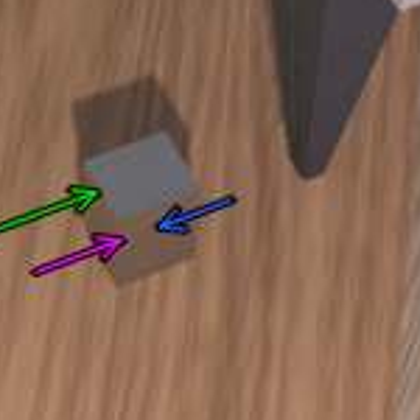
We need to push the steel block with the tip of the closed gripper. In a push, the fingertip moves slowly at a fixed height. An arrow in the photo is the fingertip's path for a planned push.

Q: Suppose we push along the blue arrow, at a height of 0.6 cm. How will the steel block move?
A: It slides along with almost no turn.
